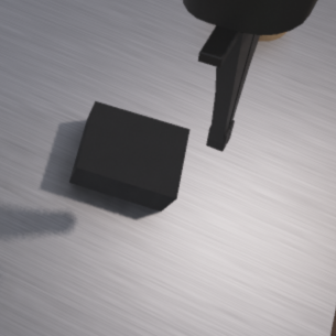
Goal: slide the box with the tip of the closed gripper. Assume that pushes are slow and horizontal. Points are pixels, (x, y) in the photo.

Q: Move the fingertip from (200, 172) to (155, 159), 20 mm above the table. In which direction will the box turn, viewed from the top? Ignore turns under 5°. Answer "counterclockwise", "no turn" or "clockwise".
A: no turn
